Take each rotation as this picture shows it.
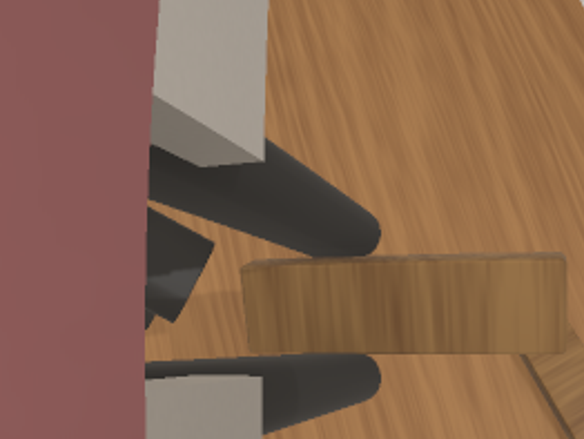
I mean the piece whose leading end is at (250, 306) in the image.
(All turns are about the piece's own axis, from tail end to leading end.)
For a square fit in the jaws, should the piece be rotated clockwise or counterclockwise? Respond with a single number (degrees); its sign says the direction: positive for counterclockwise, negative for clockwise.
-17

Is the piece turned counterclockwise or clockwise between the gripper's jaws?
Counterclockwise
